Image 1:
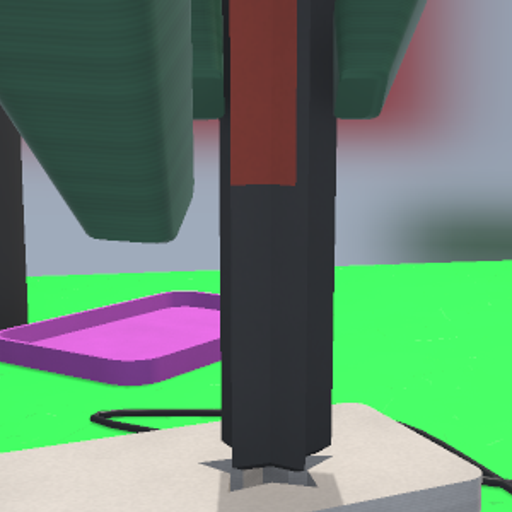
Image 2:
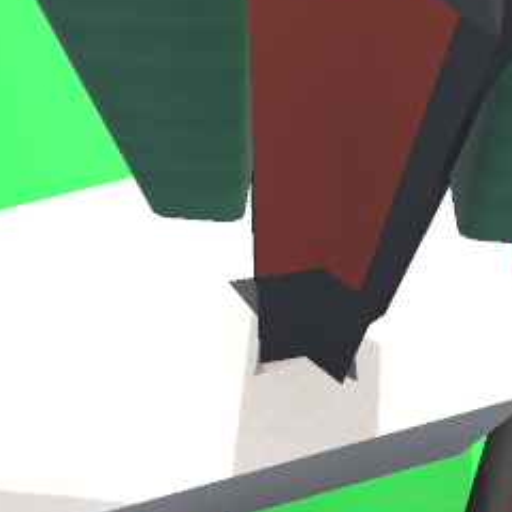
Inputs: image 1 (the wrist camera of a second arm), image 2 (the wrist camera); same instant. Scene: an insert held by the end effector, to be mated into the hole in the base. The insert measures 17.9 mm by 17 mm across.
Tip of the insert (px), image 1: x=274, y=456
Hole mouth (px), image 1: x=268, y=467
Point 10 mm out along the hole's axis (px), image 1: x=267, y=407
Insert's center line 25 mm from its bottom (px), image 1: x=274, y=303
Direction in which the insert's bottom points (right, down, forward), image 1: [-0.02, 0.98, 0.20]
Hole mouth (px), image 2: x=307, y=310
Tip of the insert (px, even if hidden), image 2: x=313, y=320
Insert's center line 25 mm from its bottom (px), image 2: x=324, y=270
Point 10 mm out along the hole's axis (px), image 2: x=310, y=288
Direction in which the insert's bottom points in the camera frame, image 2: [0.00, 0.30, 0.95]
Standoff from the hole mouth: 2.6 mm
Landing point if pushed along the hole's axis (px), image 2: x=313, y=325
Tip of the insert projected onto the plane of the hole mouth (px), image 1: x=274, y=472
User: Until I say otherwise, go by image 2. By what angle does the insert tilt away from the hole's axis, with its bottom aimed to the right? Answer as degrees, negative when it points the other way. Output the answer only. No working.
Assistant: -1
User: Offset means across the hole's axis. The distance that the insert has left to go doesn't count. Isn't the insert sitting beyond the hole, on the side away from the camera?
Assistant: No
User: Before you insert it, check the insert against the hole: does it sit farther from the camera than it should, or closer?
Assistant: Closer
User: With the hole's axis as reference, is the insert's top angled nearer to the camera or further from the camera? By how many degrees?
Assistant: 2° nearer
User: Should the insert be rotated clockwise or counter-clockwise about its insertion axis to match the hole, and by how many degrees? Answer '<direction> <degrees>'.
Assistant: counter-clockwise 12
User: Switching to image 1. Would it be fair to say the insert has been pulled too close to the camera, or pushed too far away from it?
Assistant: pulled
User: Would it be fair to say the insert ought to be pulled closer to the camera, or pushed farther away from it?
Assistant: pushed
